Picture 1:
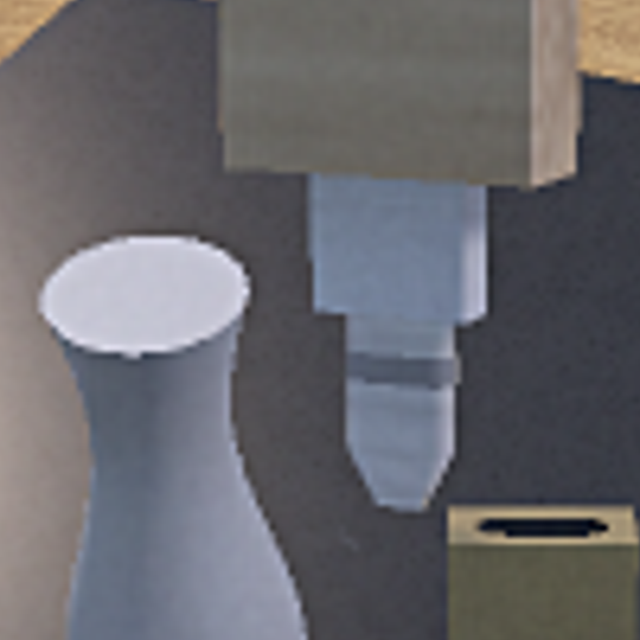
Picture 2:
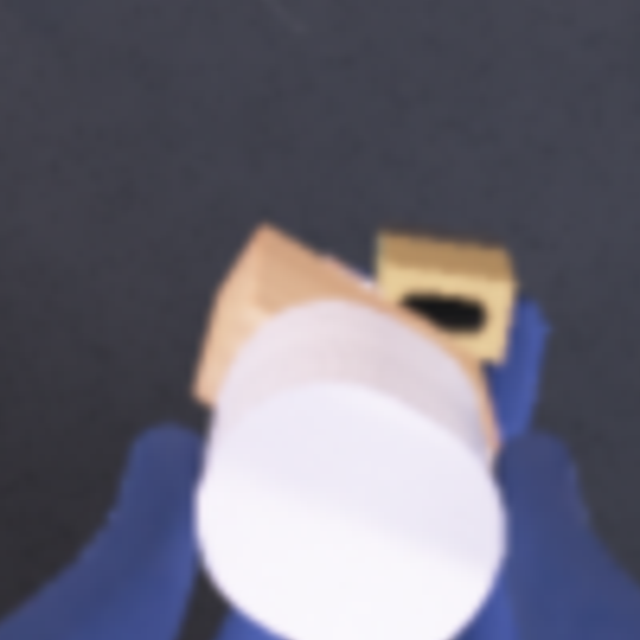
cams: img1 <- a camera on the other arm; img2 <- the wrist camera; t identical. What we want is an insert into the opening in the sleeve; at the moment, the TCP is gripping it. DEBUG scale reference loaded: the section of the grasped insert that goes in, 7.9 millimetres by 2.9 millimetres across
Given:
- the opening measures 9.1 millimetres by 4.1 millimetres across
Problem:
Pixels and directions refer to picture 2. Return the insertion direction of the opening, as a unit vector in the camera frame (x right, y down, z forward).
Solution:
[0.04, -0.29, 0.96]

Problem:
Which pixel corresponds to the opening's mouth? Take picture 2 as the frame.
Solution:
(442, 313)

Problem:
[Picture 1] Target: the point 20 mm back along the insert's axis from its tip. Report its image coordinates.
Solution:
(399, 214)

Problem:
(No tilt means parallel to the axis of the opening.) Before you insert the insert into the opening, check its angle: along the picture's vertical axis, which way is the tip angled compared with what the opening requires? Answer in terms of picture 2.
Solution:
Down

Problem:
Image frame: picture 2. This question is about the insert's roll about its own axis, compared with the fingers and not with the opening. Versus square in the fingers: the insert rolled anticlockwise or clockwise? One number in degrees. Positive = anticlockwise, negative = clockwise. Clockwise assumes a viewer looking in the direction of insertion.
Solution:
-31

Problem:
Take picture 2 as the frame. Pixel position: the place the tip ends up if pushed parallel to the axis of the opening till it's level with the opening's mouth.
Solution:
(348, 277)

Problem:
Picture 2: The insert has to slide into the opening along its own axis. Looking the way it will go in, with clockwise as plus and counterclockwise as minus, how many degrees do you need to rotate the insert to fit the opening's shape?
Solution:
-23°

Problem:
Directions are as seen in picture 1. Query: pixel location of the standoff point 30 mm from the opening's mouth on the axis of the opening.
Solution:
(547, 79)

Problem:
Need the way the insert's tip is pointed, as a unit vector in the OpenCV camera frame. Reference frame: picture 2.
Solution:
[0.03, -0.25, 0.97]

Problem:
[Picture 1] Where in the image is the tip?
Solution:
(401, 505)

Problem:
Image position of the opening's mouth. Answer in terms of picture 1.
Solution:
(541, 526)

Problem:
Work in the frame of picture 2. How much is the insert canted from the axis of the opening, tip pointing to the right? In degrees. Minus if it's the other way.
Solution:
0

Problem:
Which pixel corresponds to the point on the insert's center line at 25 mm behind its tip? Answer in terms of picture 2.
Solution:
(348, 333)

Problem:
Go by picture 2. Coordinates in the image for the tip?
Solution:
(348, 279)

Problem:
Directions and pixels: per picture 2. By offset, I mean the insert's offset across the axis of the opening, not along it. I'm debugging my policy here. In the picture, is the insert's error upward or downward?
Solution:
Upward

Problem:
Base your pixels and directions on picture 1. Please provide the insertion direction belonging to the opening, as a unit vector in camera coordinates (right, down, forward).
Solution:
[0.00, 0.93, 0.36]

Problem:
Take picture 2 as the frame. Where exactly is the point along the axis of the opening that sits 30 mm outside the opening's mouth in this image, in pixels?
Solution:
(453, 396)

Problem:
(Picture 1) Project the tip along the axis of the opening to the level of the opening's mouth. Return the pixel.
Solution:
(401, 516)

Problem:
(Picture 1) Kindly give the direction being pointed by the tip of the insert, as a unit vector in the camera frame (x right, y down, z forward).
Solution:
[0.00, 0.95, 0.32]
